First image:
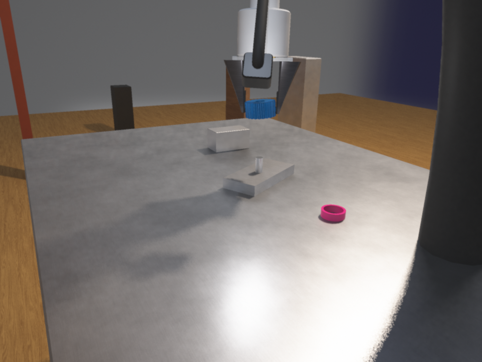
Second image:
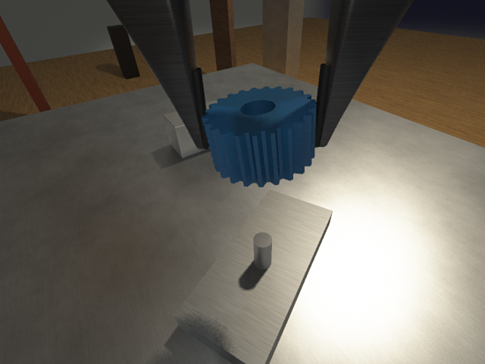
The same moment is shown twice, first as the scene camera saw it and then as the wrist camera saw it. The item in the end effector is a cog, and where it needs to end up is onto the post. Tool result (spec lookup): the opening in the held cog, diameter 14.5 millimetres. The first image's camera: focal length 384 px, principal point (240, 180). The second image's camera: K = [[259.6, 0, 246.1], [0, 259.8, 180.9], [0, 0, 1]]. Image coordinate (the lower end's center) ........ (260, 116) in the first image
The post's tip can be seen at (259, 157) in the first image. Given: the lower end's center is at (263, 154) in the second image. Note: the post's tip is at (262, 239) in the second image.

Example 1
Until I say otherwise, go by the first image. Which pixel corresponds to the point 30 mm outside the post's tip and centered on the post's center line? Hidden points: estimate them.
(259, 139)
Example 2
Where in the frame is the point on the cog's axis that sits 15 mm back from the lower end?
(260, 106)
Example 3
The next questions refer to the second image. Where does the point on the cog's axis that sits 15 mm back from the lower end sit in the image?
(259, 125)
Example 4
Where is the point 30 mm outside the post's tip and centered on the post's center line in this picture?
(262, 205)
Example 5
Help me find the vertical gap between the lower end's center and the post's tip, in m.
0.067
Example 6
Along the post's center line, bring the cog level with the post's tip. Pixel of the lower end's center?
(263, 243)
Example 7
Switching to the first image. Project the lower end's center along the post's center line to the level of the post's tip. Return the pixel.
(259, 158)
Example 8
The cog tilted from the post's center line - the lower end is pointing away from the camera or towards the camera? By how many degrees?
0.1° towards
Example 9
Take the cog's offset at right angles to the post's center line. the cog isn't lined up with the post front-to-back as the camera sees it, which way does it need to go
back, away from the camera
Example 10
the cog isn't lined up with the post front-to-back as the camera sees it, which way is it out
forward, toward the camera
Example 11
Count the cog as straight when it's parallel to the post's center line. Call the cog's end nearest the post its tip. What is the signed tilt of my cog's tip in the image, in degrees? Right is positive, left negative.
5.3°
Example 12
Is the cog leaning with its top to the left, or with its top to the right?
Top to the left
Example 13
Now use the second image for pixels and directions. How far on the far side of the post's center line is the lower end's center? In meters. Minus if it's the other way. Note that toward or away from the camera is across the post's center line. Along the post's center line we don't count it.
-0.003
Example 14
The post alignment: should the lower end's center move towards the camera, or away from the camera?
away
